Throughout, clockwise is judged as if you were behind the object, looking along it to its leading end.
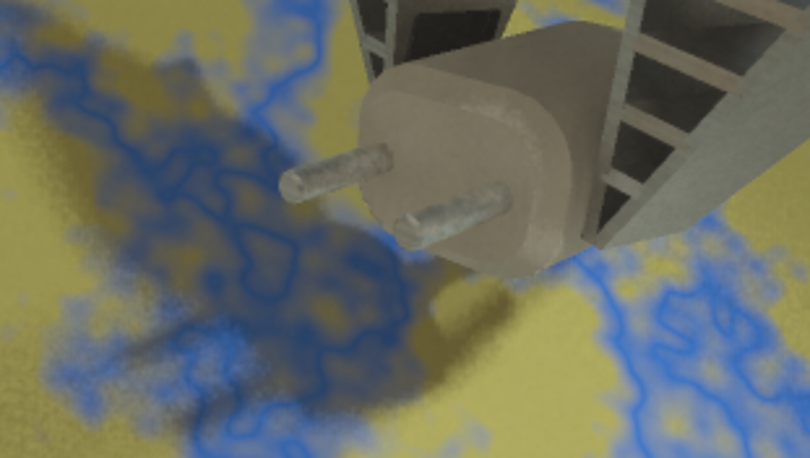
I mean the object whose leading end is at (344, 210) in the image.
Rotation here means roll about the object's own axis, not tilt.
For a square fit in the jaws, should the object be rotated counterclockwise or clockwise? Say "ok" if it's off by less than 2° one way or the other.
counterclockwise
